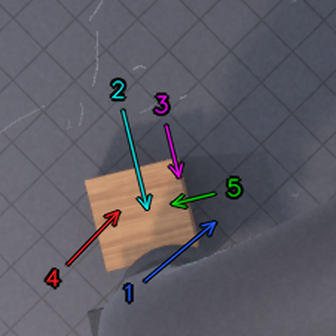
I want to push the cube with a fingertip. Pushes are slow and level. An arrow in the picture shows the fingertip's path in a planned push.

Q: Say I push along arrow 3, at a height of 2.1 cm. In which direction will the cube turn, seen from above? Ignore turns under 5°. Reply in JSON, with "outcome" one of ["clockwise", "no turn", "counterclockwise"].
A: {"outcome": "clockwise"}
